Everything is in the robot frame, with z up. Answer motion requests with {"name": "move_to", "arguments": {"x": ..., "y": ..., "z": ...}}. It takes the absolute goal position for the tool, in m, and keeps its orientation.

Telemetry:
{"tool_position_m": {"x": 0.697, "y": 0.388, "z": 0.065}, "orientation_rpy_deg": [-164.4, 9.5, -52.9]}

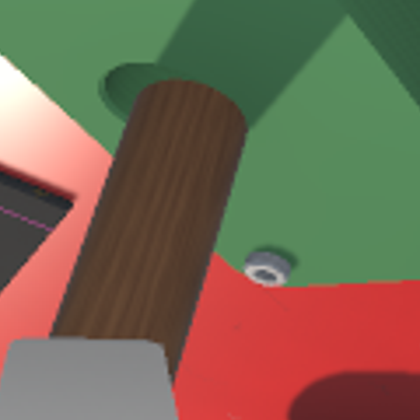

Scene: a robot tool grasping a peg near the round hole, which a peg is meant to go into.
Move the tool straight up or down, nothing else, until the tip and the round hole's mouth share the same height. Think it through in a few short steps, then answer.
Now at {"x": 0.697, "y": 0.388, "z": 0.065}
Move by {"x": 0.000, "y": 0.000, "z": -0.001}
x: 0.697 + 0.000 = 0.697
y: 0.388 + 0.000 = 0.388
z: 0.065 - 0.001 = 0.064
Answer: {"name": "move_to", "arguments": {"x": 0.697, "y": 0.388, "z": 0.064}}
